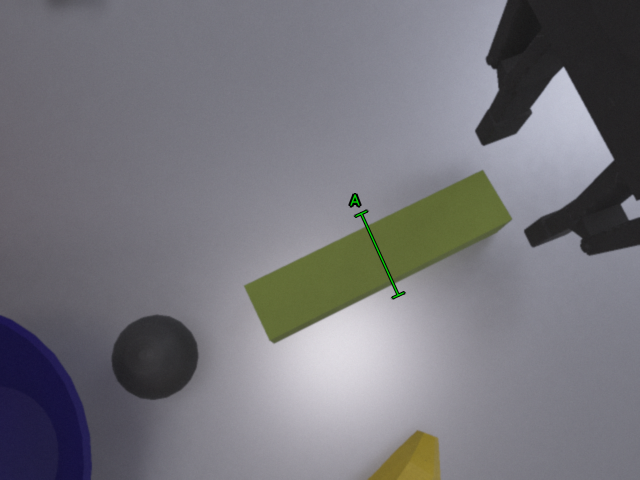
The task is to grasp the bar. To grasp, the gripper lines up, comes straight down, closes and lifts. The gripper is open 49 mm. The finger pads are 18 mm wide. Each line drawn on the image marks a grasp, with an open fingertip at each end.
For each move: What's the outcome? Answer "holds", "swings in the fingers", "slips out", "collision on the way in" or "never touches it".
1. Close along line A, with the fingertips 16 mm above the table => holds
